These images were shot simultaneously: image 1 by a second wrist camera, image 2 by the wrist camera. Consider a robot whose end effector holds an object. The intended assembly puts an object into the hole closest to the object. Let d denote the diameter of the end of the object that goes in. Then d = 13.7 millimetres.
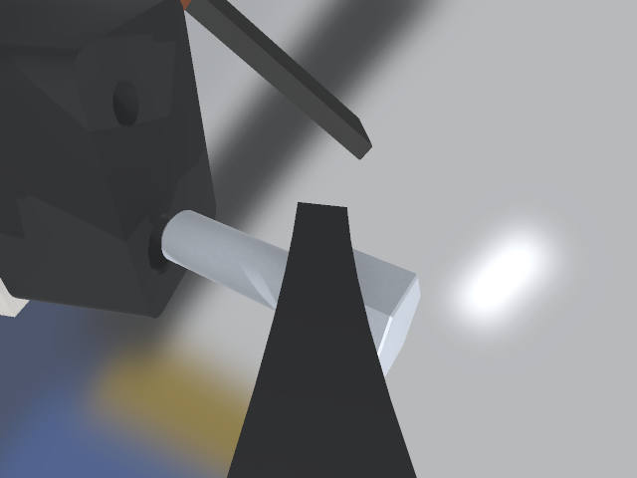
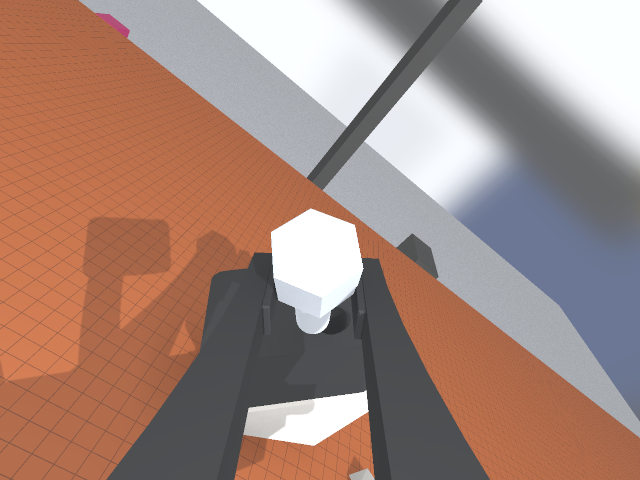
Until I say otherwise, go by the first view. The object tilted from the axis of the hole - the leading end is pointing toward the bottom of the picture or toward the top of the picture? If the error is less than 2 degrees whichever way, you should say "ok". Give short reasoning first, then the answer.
Leading end at (176, 233)
50 mm back along its center line: (349, 311)
If it were straight, that would be at (371, 256)
The difference has a component of 54.7 px toward the bottom of the picture
At about 4.38 px/mm, that's 54.7 / 4.38 = 12.5 mm
Its rear end leans asin(12.5 / 50) = 14° that way, so its leading end points toward the top of the picture
So: up

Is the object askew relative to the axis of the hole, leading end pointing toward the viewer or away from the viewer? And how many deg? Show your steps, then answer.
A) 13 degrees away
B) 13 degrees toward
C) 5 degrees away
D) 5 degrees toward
If it were straight, the object would be seen about 66° from end-on
It's seen about 53° from end-on
Its rear end leans 66 - 53 = 13° toward the viewer, so its leading end points away from the viewer
So: A

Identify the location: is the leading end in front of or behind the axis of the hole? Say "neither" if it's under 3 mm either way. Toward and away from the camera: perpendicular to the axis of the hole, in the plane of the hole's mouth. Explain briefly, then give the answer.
The first view: leading end at (176, 233), hole at (163, 244)
The second view: leading end at (312, 318), hole at (331, 318)
Let g be the gap along the axis, d the offset away from the first view's camera, and s the offset downward in the first view
s ≈ -3.2 mm
In the first view it looks 2.7 mm out along the axis: 0.9 g + 0.43 d + 0.01 s = 2.7
In the second view it looks -7.6 mm across the axis (right is positive): 0.58 d + 0.82 s = -7.6
Solving: g = 7.1 mm, d = -8.6 mm
So: in front
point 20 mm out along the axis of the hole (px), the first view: (233, 252)
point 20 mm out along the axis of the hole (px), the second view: (330, 288)
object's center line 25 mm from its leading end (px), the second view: (313, 297)
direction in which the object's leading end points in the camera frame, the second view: [-0.03, 0.49, 0.87]
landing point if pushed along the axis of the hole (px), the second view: (313, 328)
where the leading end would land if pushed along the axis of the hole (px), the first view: (150, 230)

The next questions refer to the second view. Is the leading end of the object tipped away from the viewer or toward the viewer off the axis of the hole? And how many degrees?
20 degrees away

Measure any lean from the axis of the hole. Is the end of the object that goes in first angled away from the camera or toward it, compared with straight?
away
